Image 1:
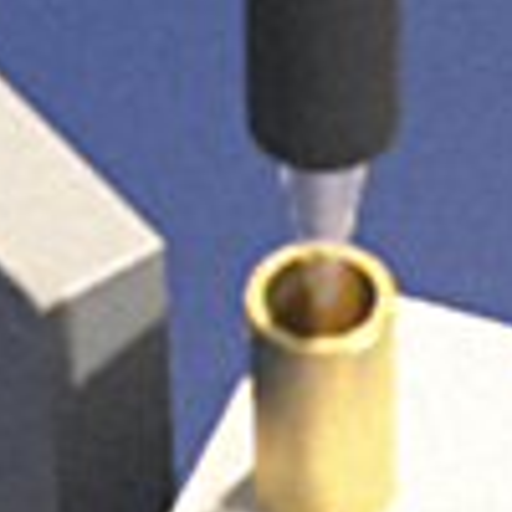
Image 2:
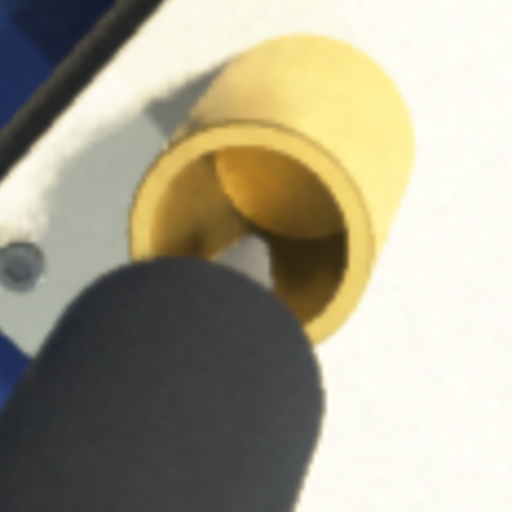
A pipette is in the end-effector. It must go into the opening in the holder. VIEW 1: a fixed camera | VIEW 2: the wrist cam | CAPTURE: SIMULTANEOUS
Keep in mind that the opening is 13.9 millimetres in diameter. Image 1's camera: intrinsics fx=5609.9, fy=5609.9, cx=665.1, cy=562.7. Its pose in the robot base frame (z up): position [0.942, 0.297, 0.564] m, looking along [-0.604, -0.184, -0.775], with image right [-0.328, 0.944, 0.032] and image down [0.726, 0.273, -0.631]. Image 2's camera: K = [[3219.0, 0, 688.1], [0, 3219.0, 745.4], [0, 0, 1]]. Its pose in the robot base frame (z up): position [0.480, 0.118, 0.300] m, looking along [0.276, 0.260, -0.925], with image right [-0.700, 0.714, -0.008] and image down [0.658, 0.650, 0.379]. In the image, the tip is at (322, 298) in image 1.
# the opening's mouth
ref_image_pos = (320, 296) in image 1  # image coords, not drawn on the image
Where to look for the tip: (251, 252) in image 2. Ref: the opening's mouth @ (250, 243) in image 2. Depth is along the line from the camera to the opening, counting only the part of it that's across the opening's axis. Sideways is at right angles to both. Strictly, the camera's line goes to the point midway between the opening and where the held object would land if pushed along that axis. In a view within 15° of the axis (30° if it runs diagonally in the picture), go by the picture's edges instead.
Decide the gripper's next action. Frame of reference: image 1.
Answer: It's lined up and straight, so slide it straight in.
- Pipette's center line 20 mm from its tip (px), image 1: (322, 184)
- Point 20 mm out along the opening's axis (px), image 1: (317, 178)
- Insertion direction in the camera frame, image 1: [-0.03, 0.63, 0.78]
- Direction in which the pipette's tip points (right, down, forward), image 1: [-0.05, 0.61, 0.79]
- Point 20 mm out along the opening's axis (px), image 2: (208, 317)
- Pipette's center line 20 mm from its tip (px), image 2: (210, 337)
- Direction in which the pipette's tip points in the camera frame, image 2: [0.01, -0.41, 0.91]
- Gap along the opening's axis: 0.2 mm
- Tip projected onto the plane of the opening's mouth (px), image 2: (251, 251)
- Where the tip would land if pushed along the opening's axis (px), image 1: (322, 299)
